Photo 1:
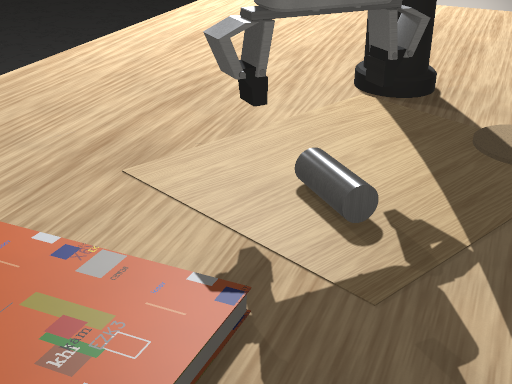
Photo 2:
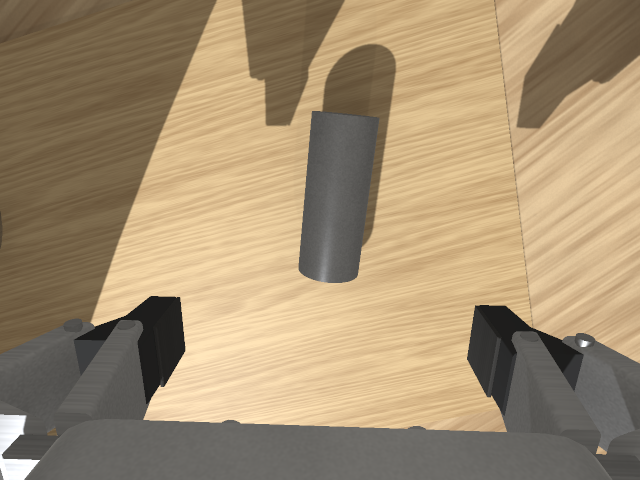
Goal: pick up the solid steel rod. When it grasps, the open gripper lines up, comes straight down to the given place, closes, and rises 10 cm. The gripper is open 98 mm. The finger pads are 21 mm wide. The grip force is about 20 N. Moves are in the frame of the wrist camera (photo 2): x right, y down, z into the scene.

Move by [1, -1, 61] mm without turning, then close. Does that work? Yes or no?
No

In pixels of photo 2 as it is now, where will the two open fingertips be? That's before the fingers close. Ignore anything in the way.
[227, 297] and [427, 302]
